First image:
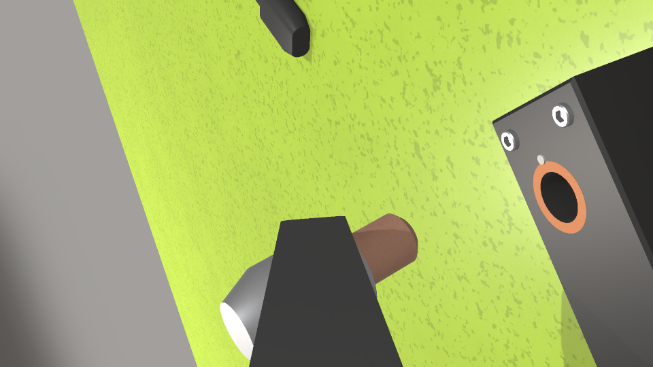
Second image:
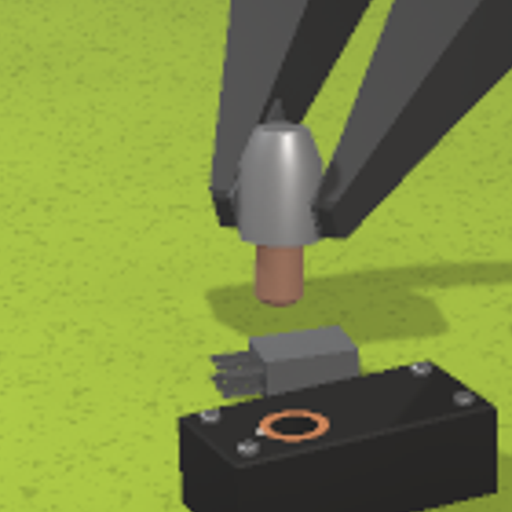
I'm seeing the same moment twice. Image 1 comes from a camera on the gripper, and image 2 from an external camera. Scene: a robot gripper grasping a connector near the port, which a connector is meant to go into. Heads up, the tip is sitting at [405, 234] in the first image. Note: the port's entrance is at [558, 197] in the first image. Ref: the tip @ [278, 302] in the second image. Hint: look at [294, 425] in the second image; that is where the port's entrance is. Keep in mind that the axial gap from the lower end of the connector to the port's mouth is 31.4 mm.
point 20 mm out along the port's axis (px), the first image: [475, 233]
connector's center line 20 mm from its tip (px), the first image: [320, 283]
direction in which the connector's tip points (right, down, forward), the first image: [0.80, -0.41, 0.43]
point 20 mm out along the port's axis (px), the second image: [291, 340]
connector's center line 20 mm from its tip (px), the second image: [280, 209]
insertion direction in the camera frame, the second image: [0.03, 0.93, 0.37]
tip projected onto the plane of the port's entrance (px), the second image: [283, 437]
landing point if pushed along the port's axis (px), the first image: [536, 179]
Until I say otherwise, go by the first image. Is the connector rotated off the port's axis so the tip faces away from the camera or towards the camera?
away
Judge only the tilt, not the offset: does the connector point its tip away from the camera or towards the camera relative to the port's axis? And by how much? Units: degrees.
6° away
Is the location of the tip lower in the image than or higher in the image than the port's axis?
higher
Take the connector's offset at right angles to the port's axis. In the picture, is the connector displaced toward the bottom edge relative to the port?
No
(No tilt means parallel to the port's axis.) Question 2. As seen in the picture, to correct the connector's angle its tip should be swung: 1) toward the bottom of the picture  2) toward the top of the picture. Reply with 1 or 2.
1
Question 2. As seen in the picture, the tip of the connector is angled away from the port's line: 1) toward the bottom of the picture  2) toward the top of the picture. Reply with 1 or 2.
2
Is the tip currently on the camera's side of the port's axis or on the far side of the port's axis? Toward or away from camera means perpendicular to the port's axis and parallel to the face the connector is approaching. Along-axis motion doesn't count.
far side
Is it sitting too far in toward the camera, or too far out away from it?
Too far out away from it
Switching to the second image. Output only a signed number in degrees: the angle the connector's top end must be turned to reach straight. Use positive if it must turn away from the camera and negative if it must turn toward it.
-8
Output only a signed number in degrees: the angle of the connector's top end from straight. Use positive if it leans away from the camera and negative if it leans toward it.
8
